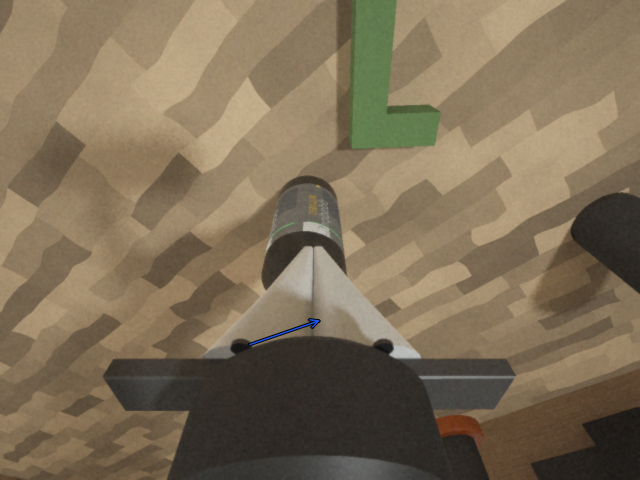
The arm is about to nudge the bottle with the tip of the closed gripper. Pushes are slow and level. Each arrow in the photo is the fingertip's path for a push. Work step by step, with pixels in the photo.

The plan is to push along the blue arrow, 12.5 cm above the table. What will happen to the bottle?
Center of mass: (306, 243)
Path: (249, 344) to (318, 320)
The push is 12.5 cm up, and the edge of the base is 2.4 cm past the center of mass.
Tipping takes table friction over about 0.2, and most tables have more.
Answer: It starts to tip over.
